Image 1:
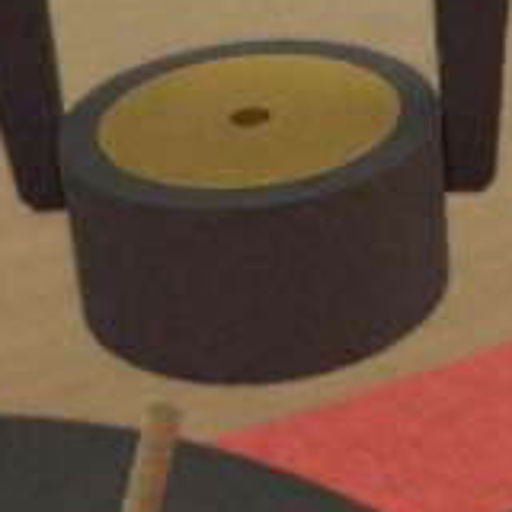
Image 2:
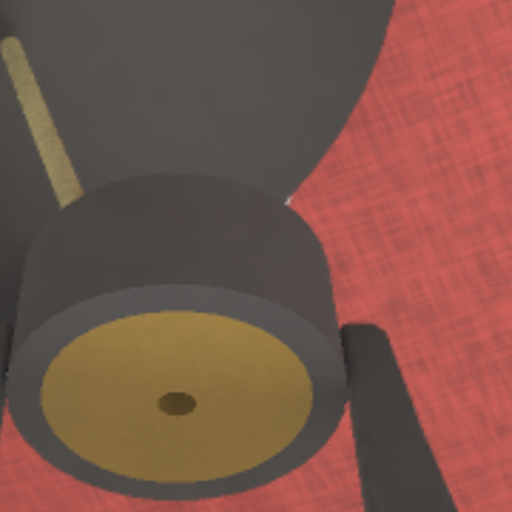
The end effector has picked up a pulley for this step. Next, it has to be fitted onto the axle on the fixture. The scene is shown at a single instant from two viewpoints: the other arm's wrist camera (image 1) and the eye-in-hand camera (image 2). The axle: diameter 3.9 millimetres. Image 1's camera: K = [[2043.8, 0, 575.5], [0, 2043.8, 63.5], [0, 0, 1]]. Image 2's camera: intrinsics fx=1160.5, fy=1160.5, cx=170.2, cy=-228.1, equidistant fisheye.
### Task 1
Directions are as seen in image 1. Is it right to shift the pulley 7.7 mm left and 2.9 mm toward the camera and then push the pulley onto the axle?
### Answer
No. Swing the pulley's rear end 18 degrees right and 3 degrees away from the camera, pivoting on its leading end. Then make that move, and push it straight on.
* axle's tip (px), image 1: [164, 411]
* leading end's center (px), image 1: [268, 287]
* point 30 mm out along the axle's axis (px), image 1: [223, 174]
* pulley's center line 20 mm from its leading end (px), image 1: [251, 124]
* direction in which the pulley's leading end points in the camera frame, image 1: [0.03, 0.91, 0.42]
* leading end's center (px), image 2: [176, 286]
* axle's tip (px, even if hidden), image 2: [89, 241]
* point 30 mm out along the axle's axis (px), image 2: [150, 381]
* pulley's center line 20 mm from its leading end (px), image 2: [176, 398]
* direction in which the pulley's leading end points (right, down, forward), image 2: [0.01, -0.30, 0.95]
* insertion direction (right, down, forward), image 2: [-0.30, -0.24, 0.92]
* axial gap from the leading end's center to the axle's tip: 16.5 mm
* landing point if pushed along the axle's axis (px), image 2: [141, 217]
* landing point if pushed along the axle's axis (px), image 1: [236, 413]
